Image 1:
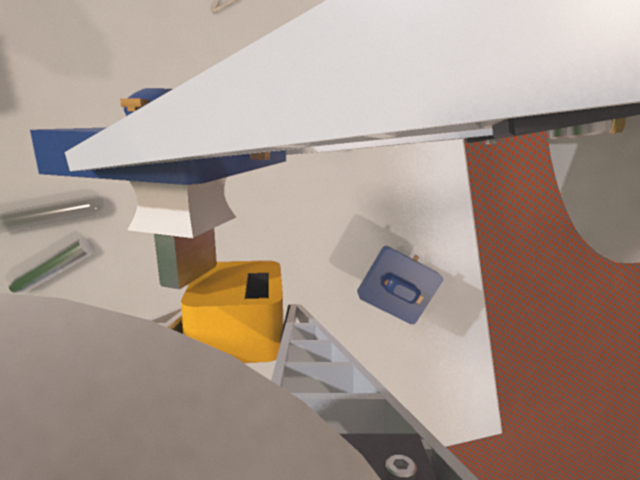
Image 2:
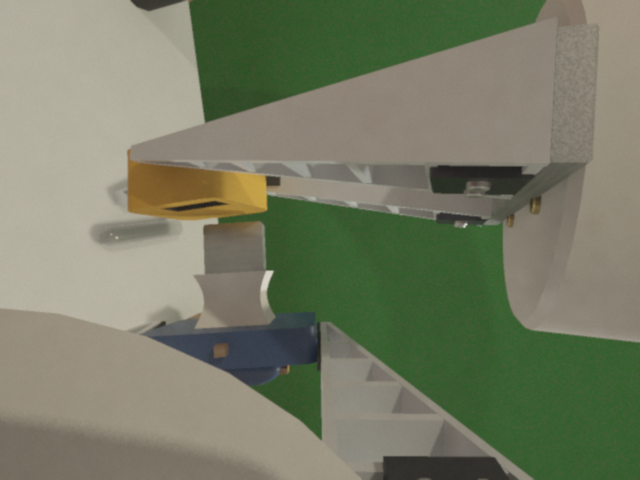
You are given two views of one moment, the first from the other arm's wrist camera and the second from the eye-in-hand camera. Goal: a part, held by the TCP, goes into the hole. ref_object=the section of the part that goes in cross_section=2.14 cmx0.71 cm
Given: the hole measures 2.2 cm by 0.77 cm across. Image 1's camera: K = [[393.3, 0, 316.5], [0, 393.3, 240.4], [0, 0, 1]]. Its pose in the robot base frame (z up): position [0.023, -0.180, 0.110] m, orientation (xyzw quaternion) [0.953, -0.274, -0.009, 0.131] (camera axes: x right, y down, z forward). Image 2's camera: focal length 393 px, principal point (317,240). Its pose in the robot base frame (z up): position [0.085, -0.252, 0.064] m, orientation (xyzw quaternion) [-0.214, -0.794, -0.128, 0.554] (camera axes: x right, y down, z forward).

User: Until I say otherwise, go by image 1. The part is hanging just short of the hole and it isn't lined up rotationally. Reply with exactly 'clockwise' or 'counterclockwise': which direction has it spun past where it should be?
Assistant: clockwise

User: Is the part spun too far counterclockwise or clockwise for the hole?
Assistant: Clockwise

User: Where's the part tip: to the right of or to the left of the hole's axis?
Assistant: left

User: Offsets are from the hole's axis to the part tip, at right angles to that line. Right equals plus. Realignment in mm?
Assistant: 21.8 mm

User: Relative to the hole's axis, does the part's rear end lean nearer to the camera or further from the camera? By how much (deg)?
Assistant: 0 deg
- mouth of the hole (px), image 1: (257,284)
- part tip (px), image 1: (190,276)
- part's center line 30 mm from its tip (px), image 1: (182,186)
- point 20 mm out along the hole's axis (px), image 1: (255,227)
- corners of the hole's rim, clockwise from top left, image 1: (247,273), (269,272), (269,298), (244,299)
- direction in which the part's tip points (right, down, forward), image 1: [-0.01, 0.95, 0.30]
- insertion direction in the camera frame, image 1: [-0.02, 0.96, 0.30]
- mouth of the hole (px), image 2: (195,206)
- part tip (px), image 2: (234,224)
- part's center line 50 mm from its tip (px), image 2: (239,360)
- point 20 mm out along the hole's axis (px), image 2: (196,268)
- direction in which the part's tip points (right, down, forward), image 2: [-0.06, -0.99, 0.08]
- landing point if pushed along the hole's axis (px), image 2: (234,214)
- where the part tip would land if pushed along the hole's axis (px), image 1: (191,285)
